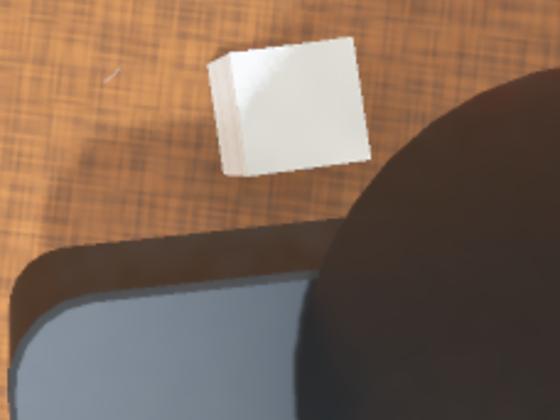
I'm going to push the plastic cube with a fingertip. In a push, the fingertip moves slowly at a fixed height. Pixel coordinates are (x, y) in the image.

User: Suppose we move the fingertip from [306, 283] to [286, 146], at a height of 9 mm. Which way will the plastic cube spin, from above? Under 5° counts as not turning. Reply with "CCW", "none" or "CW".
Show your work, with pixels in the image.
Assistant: In the image, it goes mostly up.
The center of mass is at [284, 109]. Projected to the push's height, it's at [280, 110].
The push's line passes through the center of mass.
Pushing up, through the center of mass, slides it with almost no turn.
Answer: none
